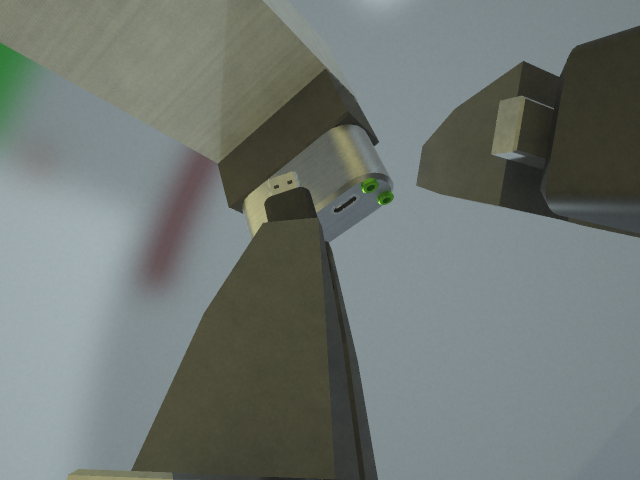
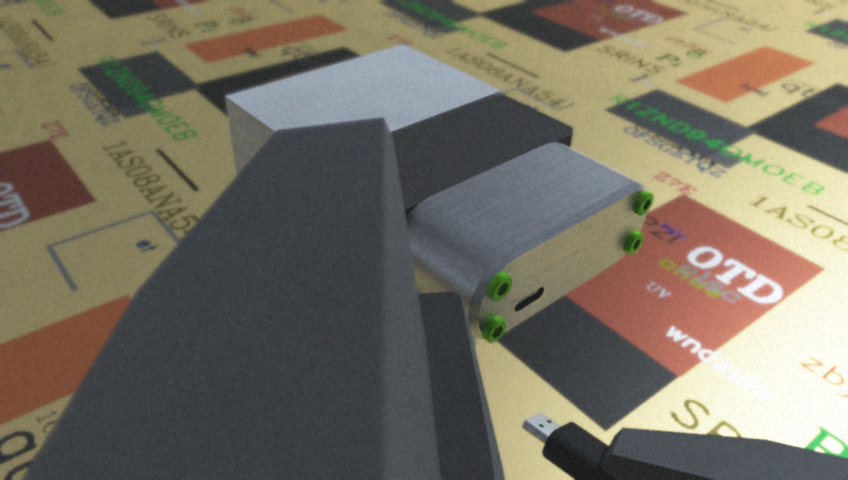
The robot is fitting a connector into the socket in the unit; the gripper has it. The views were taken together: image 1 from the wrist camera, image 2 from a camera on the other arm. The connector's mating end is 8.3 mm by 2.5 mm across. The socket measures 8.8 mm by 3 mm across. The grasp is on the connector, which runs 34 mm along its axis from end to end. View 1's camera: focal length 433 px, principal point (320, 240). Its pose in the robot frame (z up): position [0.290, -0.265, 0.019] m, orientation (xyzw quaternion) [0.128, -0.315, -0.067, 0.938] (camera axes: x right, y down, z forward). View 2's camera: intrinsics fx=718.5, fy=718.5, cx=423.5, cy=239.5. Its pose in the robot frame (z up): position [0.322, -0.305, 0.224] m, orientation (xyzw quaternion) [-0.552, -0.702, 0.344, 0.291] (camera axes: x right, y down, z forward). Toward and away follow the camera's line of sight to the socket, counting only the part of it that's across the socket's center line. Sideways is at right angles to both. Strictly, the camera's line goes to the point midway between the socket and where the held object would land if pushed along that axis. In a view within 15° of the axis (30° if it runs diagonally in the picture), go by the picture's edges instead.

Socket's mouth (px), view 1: (344, 204)
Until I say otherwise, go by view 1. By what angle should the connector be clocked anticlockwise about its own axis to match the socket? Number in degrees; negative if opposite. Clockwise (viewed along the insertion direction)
24
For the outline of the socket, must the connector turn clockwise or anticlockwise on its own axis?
Anticlockwise
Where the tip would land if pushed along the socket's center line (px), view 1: (277, 163)
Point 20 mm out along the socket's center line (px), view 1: (367, 254)
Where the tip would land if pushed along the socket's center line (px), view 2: (515, 406)
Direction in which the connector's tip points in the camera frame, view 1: [-0.24, -0.84, 0.48]
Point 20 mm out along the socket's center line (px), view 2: (609, 354)
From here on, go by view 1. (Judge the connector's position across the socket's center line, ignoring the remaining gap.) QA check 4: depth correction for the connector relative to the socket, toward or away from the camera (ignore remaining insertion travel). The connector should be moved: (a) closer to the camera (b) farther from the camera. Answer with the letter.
b
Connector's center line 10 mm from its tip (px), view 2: (568, 445)
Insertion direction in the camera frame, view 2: [-0.65, -0.46, 0.60]
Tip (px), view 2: (531, 419)
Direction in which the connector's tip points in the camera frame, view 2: [-0.72, -0.42, 0.55]
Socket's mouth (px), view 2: (529, 299)
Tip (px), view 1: (282, 177)
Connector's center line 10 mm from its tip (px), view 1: (289, 208)
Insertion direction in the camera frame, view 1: [-0.30, -0.80, 0.52]
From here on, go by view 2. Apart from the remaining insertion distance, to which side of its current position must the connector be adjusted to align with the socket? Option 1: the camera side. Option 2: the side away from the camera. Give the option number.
1
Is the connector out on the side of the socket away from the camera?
Yes
